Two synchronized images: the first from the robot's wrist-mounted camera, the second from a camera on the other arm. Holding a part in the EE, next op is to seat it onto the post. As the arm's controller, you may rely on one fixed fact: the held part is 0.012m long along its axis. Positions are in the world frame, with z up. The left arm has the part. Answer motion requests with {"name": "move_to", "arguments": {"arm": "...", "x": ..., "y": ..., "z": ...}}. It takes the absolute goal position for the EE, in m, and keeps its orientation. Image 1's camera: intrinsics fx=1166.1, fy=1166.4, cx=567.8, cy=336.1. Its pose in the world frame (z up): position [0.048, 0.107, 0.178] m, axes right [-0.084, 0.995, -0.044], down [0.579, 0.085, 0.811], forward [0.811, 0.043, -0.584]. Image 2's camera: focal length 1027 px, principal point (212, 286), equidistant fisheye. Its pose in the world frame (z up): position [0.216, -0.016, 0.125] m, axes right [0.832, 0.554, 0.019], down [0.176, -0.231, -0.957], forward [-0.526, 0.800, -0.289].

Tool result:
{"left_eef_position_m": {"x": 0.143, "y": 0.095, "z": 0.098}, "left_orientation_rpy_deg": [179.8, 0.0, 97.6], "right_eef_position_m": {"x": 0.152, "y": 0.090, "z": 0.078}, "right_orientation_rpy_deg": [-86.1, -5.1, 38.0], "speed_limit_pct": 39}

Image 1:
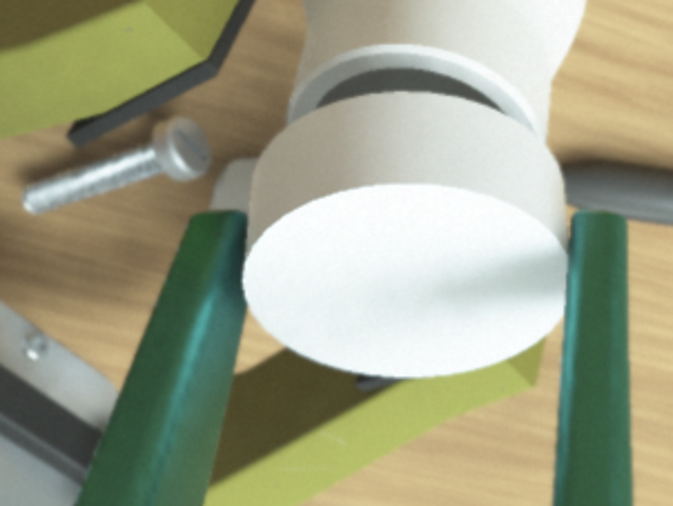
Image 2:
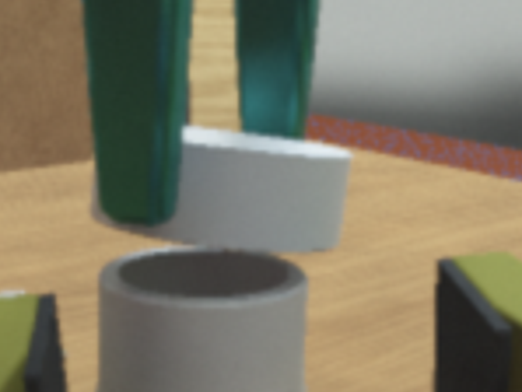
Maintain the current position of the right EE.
{"name": "move_to", "arguments": {"arm": "right", "x": 0.152, "y": 0.090, "z": 0.078}}
